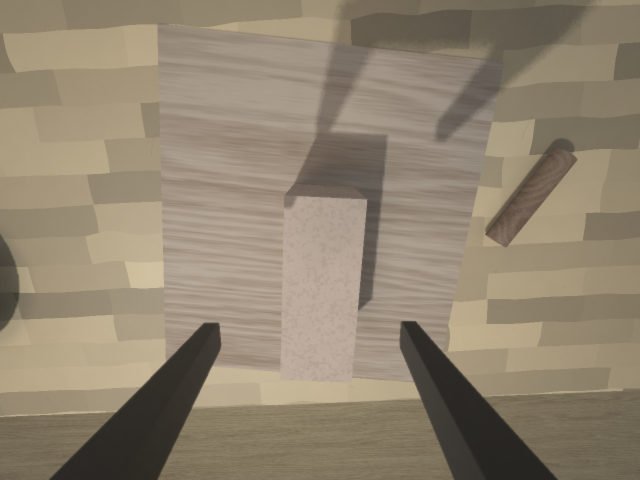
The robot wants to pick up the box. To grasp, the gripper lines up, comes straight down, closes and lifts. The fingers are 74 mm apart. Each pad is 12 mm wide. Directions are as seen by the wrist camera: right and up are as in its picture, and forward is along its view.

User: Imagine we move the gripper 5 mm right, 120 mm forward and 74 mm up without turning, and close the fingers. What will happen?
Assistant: It's held firmly, and lifts cleanly.

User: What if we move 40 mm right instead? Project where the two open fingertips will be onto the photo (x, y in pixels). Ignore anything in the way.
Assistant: (317, 334) and (496, 332)

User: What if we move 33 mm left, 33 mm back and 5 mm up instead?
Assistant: (82, 349) and (321, 347)

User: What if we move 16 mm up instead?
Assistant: (220, 295) and (399, 294)

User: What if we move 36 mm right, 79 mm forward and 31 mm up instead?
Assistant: (313, 252) and (426, 251)

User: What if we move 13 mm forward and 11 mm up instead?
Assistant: (229, 301) and (392, 300)

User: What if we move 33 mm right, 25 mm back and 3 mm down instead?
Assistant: (296, 365) and (516, 363)

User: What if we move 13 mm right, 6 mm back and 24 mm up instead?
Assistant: (249, 278) and (437, 277)

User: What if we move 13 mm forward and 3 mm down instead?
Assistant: (229, 333) and (392, 332)
